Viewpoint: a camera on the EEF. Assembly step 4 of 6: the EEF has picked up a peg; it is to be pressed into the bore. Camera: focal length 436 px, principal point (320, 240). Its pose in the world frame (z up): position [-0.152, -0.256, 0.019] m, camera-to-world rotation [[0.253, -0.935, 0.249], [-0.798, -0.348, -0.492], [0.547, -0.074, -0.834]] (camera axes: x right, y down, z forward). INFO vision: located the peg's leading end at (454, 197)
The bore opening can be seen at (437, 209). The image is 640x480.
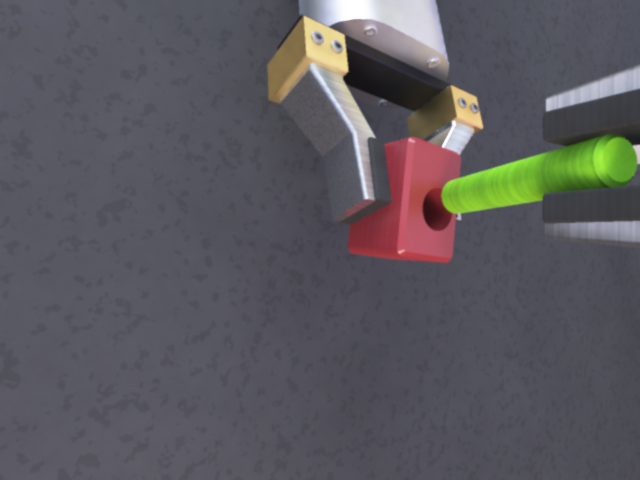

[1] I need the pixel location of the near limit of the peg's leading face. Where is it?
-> (442, 198)
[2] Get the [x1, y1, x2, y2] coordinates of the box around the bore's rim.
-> [422, 187, 452, 231]
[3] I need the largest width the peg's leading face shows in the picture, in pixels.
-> 27
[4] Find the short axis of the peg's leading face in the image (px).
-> 24
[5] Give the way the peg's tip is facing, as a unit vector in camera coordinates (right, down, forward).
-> [-0.27, 0.03, 0.96]
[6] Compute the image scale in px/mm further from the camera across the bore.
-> 2.0
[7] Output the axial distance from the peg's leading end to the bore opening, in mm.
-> 3.2
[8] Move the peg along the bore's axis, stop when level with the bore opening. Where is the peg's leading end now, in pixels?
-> (447, 197)
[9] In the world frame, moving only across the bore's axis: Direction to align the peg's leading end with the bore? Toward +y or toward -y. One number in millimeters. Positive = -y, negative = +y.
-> -2.9
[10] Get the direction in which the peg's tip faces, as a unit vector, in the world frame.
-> [0.14, -0.27, -0.95]
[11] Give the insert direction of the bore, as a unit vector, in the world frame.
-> [0.08, 0.02, -1.00]
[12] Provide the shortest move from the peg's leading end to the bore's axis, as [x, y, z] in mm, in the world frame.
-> [-5.6, 2.9, -0.4]
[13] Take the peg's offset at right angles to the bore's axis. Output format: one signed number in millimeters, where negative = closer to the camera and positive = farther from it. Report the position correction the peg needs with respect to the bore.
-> -5.1
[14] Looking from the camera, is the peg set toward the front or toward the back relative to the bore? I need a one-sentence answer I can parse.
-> It is set toward the back.
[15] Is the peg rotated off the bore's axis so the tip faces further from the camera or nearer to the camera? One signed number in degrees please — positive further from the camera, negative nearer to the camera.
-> +17
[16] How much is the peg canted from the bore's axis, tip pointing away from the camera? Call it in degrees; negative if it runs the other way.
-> +17
